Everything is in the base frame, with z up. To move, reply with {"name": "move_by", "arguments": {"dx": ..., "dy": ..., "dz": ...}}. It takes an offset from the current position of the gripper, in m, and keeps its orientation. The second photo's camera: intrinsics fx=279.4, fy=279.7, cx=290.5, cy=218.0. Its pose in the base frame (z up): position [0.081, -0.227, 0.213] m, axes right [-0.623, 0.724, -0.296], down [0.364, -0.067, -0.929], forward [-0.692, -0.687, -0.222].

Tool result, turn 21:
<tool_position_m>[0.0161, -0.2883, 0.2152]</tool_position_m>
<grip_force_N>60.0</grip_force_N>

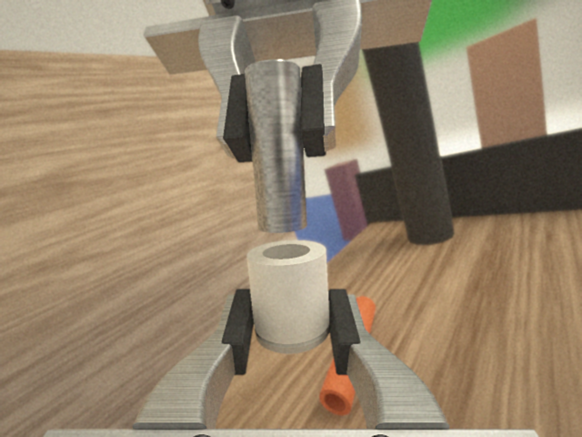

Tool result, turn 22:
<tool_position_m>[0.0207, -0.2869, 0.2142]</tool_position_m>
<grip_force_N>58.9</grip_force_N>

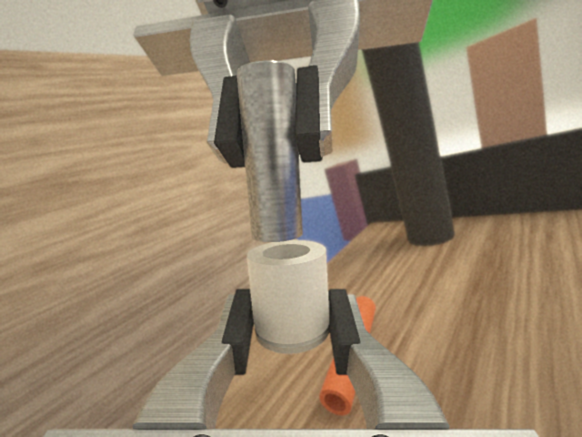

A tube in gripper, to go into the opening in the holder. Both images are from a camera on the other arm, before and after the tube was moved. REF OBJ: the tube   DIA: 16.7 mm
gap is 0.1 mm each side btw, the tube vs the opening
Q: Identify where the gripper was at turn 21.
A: [0.0161, -0.2883, 0.2152]
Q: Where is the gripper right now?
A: [0.0207, -0.2869, 0.2142]
